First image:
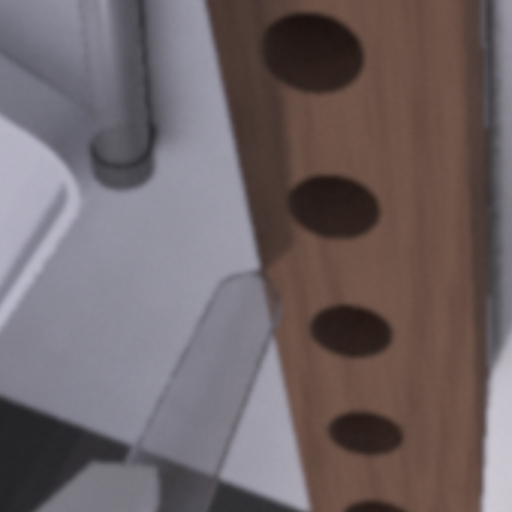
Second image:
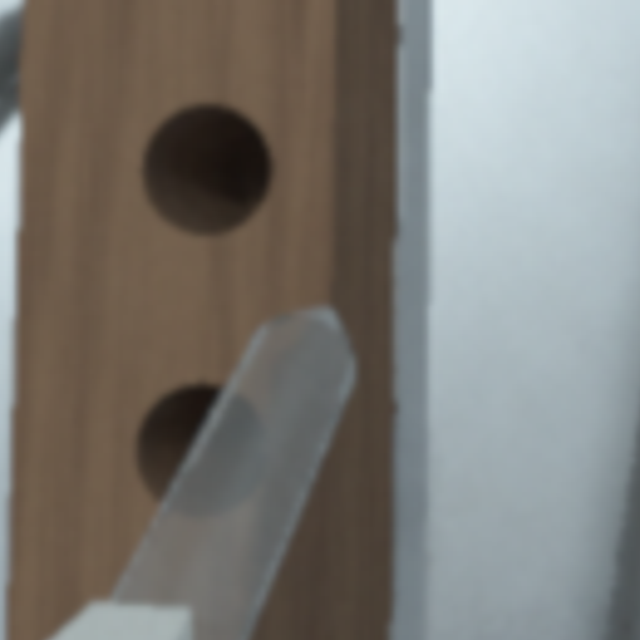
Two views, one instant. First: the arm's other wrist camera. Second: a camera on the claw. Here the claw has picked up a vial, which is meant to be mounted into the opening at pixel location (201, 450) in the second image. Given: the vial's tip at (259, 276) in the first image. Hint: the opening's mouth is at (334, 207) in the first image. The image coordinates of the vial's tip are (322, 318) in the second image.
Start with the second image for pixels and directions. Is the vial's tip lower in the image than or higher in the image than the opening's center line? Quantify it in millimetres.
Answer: Higher, 13.0 mm
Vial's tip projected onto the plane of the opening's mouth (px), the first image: (261, 267)
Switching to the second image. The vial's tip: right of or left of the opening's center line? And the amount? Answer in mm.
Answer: Right, 12.3 mm
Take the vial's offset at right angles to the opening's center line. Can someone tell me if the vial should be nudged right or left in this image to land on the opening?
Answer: It should be nudged left.
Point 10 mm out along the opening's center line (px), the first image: (323, 261)
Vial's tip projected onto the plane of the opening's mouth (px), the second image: (326, 317)
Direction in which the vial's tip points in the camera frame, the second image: [0.07, -0.31, 0.95]
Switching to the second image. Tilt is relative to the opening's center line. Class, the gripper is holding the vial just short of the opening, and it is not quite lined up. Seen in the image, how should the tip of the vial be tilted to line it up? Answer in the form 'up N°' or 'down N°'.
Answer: down 22°
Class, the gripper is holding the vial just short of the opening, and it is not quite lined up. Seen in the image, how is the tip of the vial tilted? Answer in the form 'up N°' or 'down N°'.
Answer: up 22°
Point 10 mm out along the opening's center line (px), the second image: (172, 467)
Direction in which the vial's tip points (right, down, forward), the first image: [0.07, -0.31, 0.95]
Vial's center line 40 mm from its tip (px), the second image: (209, 557)
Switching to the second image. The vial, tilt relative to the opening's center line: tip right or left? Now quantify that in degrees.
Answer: Right, 2 deg
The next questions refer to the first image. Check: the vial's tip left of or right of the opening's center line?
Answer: Left
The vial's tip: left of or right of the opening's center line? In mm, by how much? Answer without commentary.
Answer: Left, 8.3 mm
